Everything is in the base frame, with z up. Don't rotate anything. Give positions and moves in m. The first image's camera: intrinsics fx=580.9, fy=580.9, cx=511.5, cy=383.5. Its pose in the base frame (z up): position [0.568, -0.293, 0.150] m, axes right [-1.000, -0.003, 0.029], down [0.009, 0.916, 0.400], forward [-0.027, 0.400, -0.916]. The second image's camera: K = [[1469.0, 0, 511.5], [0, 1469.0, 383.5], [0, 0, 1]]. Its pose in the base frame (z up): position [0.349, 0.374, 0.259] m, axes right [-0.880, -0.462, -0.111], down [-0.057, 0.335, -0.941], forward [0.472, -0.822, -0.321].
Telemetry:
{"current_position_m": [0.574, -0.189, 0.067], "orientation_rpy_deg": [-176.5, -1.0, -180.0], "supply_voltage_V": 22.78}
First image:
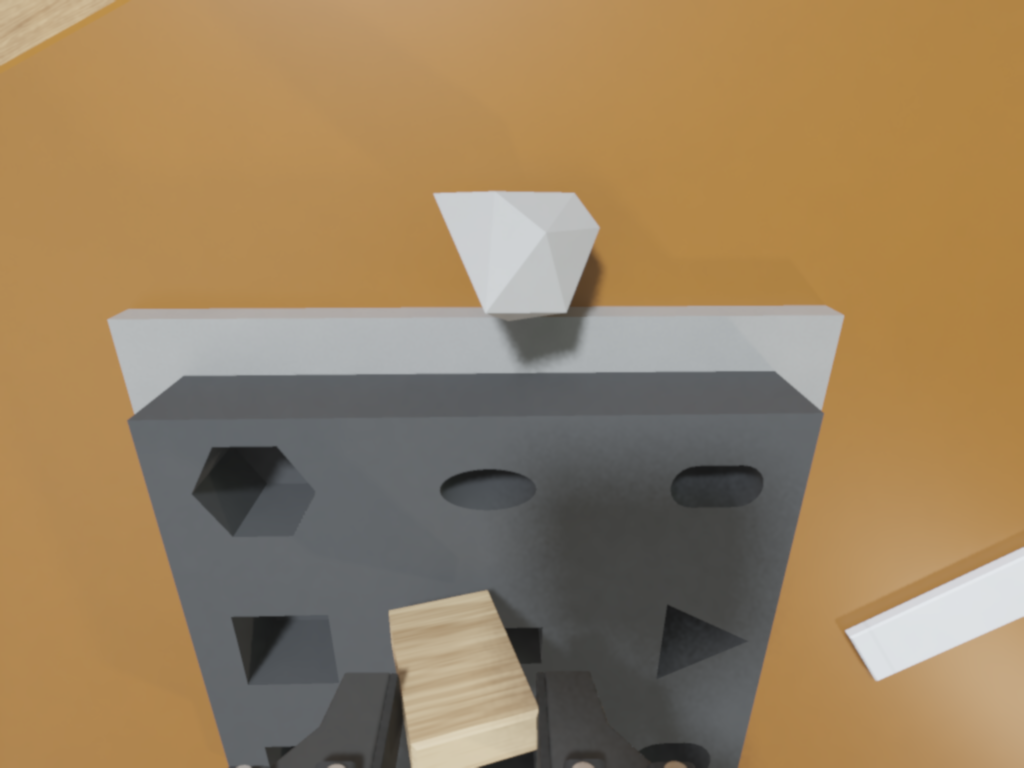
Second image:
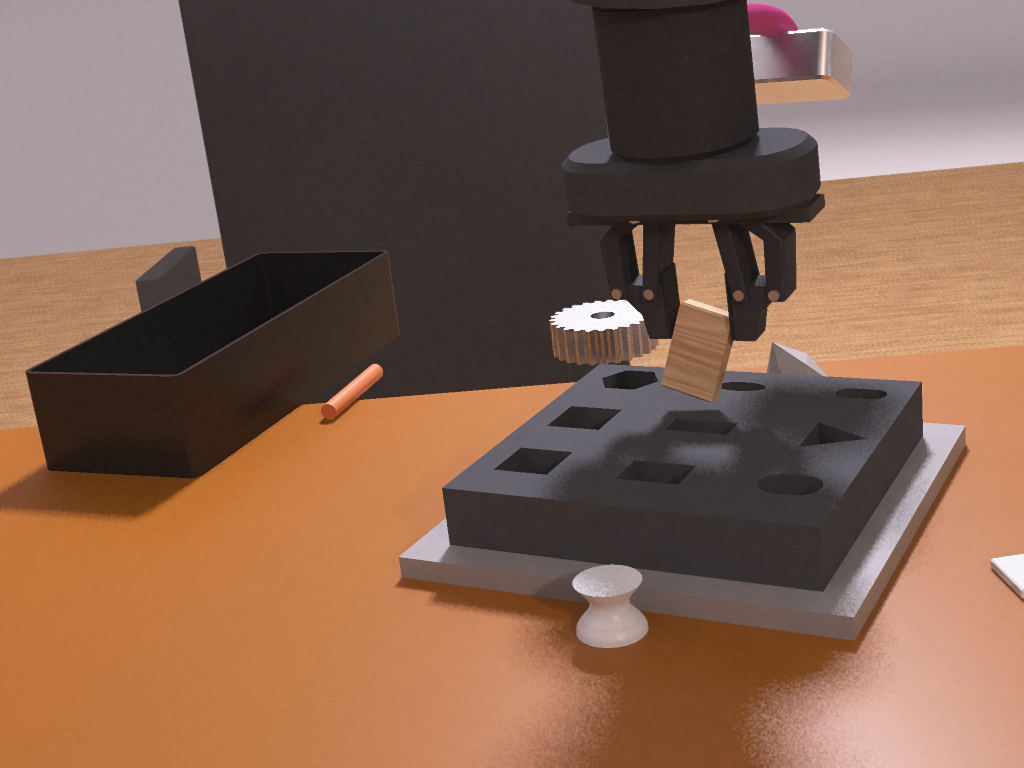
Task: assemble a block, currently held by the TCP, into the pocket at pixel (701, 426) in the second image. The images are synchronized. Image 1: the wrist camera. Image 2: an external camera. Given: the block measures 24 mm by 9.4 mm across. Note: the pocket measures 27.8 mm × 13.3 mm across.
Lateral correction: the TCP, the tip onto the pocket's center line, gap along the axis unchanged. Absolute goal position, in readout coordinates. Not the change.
[0.562, -0.170, 0.067]
